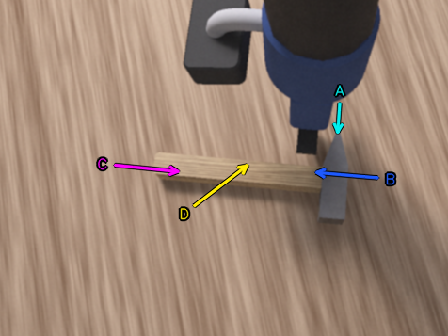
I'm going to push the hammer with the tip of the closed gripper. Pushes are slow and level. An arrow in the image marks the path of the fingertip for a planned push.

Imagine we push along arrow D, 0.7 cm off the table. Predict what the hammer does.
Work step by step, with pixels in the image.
The push goes from (194, 205) to (246, 165).
In the image, it goes mostly right.
The center of mass is at (323, 182).
The push's line passes above the center of mass.
Pushing right, above the center of mass, turns it clockwise.
Answer: It slides, and turns clockwise by about 20° (seen from above).
